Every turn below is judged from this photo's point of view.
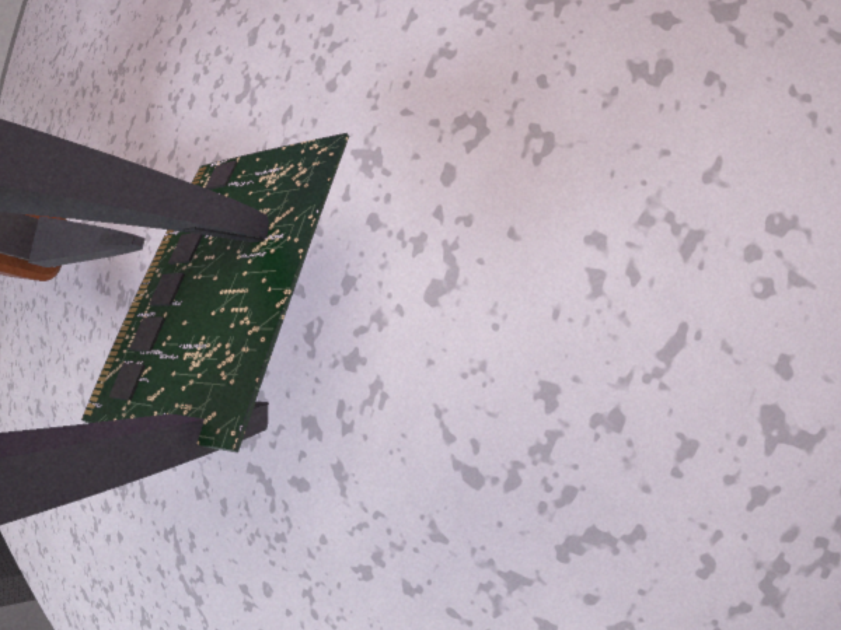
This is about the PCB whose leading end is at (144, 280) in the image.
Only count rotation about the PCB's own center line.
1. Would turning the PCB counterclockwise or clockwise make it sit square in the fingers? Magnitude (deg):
Counterclockwise, 30 degrees
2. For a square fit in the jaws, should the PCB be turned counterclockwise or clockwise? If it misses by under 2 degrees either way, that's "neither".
Counterclockwise
